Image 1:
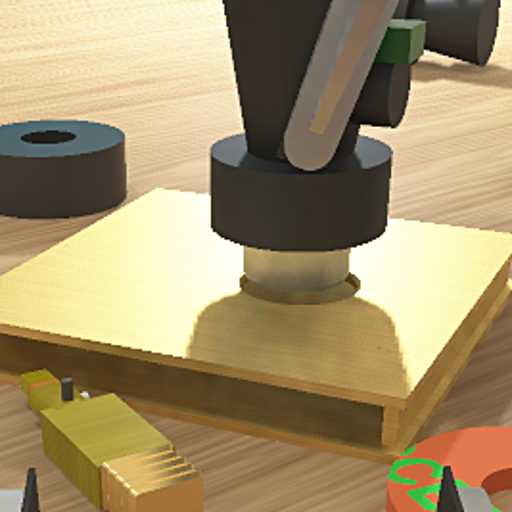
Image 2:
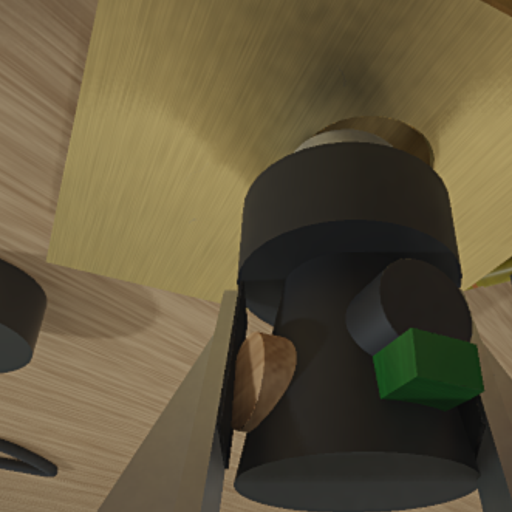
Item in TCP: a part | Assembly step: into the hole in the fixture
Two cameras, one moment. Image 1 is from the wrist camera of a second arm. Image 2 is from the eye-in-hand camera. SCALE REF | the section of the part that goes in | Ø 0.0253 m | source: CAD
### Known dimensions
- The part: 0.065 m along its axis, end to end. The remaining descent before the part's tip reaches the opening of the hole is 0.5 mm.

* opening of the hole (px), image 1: [299, 282]
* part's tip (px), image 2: [344, 172]
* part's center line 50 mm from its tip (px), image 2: [352, 393]
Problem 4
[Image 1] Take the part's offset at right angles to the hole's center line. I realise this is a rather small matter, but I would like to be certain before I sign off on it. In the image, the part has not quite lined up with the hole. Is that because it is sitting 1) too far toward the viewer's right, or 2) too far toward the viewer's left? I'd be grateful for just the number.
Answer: 2
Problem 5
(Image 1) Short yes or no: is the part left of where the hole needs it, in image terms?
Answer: Yes
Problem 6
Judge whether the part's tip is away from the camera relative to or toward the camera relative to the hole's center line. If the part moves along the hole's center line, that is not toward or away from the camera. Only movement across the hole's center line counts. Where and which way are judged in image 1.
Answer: away
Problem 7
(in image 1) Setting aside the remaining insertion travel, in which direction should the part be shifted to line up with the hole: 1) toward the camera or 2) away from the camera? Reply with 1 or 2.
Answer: 1
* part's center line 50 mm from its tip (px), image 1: [304, 55]
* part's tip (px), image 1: [295, 274]
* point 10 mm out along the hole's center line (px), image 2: [367, 205]
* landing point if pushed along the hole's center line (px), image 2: [344, 170]
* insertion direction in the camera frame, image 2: [0.00, -0.84, 0.54]
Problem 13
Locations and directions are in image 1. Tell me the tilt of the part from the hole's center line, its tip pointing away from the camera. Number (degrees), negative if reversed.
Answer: 0
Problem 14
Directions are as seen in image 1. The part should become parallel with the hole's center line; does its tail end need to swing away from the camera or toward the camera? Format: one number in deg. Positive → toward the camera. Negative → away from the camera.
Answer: 0
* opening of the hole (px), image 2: [365, 168]
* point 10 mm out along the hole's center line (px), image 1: [301, 241]
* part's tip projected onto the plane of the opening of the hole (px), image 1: [295, 276]
